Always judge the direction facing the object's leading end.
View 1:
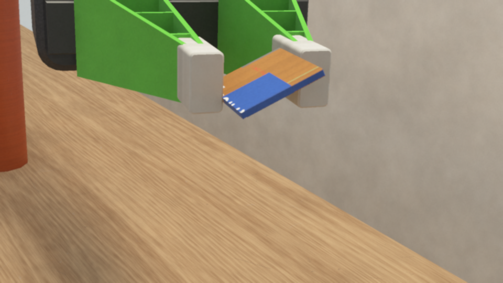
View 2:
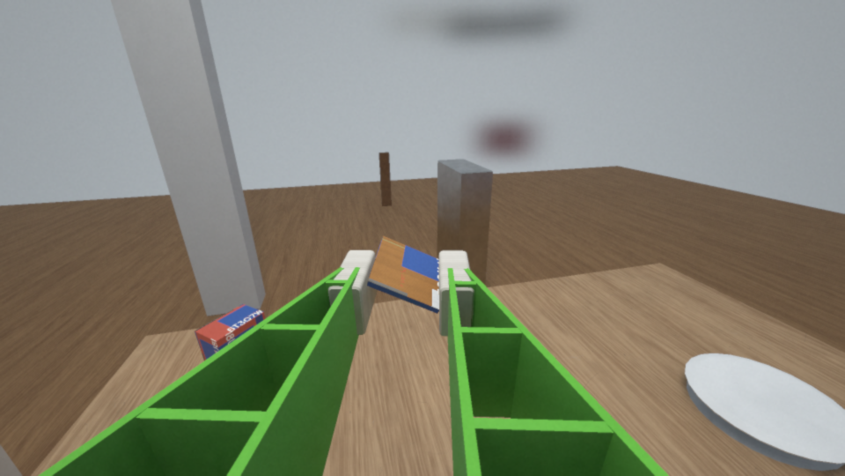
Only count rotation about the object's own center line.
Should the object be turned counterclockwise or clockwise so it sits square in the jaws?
clockwise

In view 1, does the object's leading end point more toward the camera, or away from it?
toward
